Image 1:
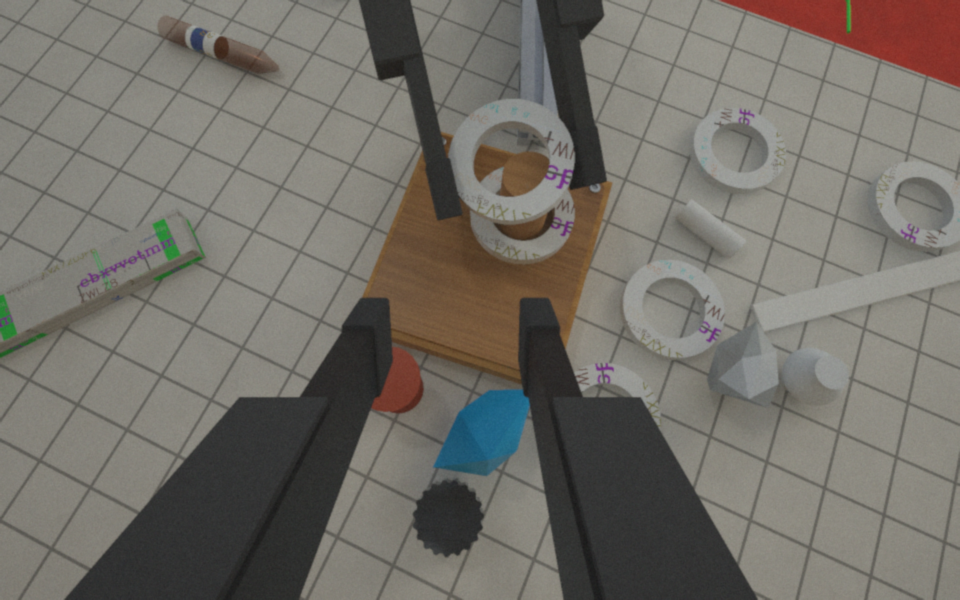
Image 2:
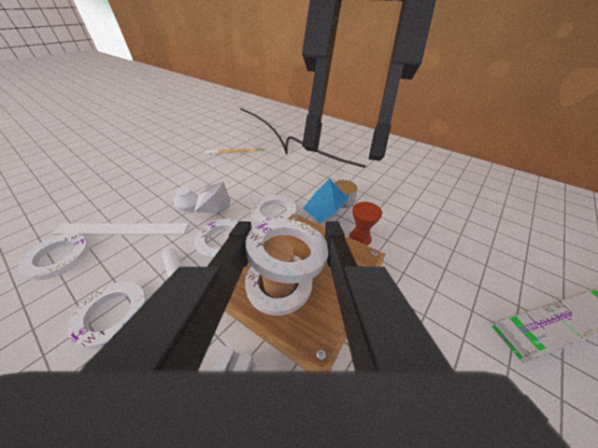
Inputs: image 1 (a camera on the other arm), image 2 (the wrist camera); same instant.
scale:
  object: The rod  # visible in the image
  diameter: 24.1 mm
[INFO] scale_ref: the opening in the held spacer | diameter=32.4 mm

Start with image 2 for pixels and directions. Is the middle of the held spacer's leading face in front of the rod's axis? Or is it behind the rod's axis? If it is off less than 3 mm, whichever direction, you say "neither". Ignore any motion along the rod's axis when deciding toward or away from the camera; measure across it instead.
in front
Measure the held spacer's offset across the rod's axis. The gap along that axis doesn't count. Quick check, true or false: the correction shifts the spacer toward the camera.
False
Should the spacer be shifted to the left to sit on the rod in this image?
Yes
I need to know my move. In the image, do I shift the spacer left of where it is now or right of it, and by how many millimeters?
Left of it, 7.2 mm
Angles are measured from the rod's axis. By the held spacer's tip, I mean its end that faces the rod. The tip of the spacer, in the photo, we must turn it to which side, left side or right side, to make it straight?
right
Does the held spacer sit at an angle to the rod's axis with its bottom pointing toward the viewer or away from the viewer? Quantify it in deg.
toward, 6°
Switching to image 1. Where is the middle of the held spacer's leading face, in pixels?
(511, 164)
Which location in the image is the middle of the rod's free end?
(530, 175)
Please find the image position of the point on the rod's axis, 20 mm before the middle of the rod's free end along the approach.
(535, 149)
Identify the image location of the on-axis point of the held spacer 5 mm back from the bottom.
(510, 160)
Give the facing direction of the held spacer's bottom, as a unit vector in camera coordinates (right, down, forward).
[0.10, 0.11, 0.99]
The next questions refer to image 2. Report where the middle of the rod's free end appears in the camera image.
(275, 251)
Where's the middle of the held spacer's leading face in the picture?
(286, 251)
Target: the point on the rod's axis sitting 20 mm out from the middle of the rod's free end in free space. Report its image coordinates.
(273, 231)
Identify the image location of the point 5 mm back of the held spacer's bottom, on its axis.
(287, 245)
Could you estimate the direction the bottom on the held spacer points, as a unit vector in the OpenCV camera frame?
[-0.16, 0.79, 0.59]
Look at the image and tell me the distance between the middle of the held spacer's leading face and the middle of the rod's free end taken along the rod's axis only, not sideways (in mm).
5.5 mm
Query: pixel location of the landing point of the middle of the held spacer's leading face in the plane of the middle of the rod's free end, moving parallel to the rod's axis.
(287, 256)
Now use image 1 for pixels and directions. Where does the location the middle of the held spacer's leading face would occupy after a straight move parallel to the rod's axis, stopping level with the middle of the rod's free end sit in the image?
(510, 171)
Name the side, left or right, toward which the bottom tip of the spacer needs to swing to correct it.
left
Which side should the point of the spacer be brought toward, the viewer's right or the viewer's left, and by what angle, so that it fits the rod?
The viewer's left, 5°
